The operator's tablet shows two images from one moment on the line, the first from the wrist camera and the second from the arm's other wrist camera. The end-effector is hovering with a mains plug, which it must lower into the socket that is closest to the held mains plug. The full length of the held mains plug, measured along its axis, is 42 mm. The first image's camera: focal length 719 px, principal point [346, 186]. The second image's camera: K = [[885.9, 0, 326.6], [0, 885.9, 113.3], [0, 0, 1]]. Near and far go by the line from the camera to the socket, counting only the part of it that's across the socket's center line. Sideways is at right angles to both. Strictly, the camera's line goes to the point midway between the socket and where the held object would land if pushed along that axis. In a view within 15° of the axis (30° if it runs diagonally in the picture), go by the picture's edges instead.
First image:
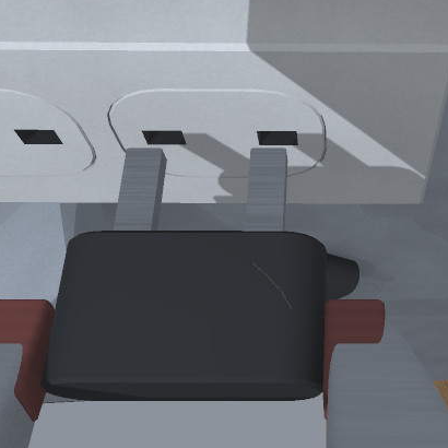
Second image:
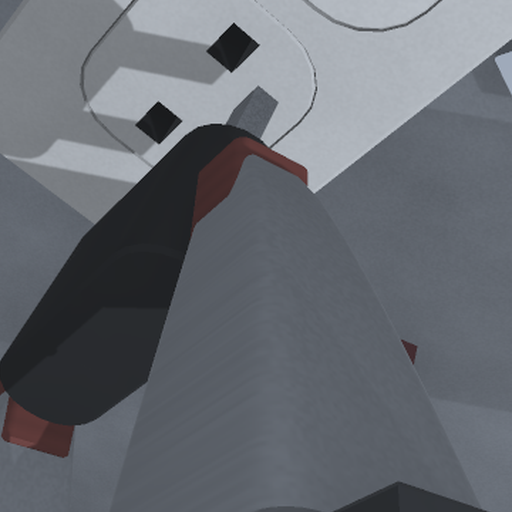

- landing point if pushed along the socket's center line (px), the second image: [231, 115]
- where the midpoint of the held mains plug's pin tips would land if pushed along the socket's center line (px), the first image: [212, 116]
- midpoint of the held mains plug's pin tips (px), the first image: [208, 152]
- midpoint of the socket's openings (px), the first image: [221, 138]

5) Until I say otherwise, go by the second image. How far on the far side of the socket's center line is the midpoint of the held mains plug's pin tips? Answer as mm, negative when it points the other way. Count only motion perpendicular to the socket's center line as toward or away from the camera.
1.0
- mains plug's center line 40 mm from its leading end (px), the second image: [110, 332]
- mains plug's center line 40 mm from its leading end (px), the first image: [185, 376]

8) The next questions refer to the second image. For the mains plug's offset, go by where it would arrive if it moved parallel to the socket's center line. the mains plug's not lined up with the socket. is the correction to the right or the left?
to the left
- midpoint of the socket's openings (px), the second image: [194, 87]

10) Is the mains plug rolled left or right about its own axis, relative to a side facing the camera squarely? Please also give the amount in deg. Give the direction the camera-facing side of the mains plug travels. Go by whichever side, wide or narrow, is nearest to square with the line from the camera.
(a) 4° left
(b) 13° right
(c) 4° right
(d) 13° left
b
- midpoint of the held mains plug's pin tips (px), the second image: [216, 141]
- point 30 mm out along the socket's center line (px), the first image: [207, 284]
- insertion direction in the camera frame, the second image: [0.23, -0.56, 0.80]
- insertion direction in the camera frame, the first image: [0.00, -0.89, 0.46]

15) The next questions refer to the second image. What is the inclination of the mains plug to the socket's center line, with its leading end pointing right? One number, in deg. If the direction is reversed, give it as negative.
0
